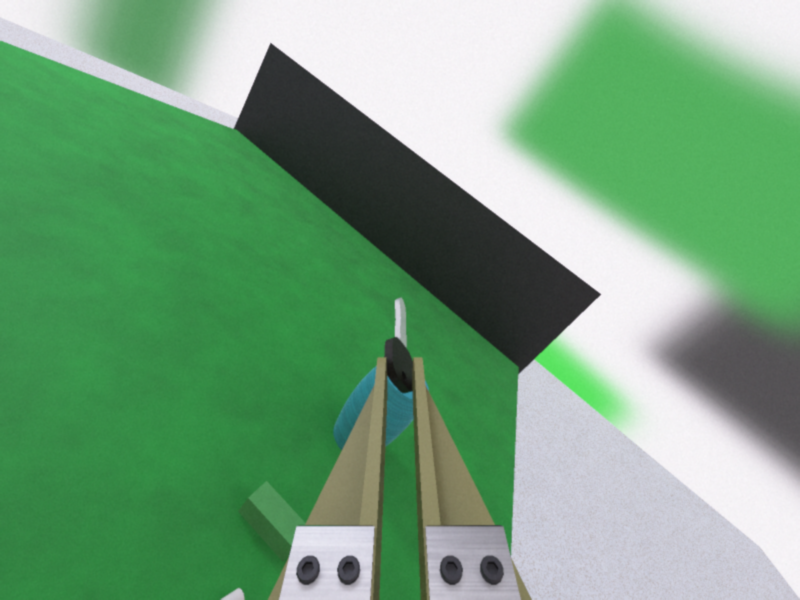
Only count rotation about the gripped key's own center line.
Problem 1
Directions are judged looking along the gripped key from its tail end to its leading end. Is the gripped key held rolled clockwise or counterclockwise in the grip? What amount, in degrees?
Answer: Counterclockwise, 27°
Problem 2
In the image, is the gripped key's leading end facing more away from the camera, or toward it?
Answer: Away
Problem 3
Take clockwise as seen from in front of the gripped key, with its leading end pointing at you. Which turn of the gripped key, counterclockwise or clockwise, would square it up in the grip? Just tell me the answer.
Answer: Counterclockwise
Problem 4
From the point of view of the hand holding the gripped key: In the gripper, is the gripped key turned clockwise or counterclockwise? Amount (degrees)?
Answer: Counterclockwise, 27°
